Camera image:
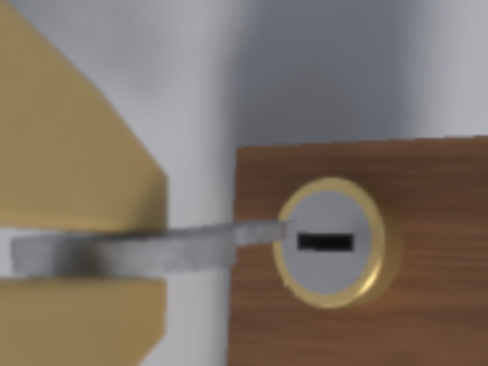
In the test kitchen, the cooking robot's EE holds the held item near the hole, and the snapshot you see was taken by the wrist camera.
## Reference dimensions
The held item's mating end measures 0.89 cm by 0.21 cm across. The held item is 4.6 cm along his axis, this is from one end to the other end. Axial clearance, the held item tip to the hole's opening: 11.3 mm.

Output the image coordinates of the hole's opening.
[325, 242]

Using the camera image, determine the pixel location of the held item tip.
[283, 227]

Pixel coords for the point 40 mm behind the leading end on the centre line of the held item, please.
[97, 253]

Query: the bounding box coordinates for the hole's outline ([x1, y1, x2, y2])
[296, 232, 354, 252]

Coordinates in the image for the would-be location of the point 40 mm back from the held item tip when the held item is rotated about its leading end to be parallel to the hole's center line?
[59, 201]

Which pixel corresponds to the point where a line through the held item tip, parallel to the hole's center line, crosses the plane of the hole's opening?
[327, 232]

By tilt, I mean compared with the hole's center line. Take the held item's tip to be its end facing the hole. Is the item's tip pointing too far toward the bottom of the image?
No

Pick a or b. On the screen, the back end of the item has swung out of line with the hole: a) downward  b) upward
a

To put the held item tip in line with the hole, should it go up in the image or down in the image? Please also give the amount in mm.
down, 1.4 mm

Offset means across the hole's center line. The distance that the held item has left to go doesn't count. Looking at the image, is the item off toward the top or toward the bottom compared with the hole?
It's off toward the top of the image.

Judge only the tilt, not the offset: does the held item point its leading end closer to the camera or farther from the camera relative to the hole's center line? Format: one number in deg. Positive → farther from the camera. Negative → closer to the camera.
+8

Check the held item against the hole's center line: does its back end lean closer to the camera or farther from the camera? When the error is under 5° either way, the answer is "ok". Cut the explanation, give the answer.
closer

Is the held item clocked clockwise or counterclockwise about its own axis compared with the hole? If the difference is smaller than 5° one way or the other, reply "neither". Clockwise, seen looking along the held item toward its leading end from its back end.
neither
